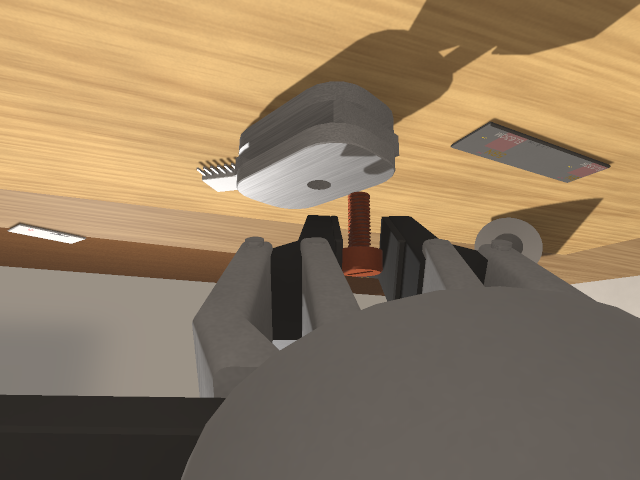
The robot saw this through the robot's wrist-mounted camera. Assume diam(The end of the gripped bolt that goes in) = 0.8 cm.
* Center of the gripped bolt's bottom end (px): [358, 195]
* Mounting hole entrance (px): [319, 185]
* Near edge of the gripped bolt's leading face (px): [359, 191]
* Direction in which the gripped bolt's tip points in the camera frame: [0.02, -0.97, 0.24]
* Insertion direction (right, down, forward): [0.02, -0.97, 0.24]
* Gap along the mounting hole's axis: 6.7 mm
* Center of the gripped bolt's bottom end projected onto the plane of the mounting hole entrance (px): [358, 177]

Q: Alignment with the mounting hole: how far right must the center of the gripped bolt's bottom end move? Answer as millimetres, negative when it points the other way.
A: -14.4

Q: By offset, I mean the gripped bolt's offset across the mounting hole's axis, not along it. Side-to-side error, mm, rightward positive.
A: 14.4 mm

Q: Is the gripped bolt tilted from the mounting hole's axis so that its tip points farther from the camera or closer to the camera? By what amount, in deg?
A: 0.0 degrees

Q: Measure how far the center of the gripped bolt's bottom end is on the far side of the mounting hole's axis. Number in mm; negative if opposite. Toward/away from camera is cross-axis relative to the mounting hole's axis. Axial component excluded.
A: -5.8
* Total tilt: 0.0 degrees
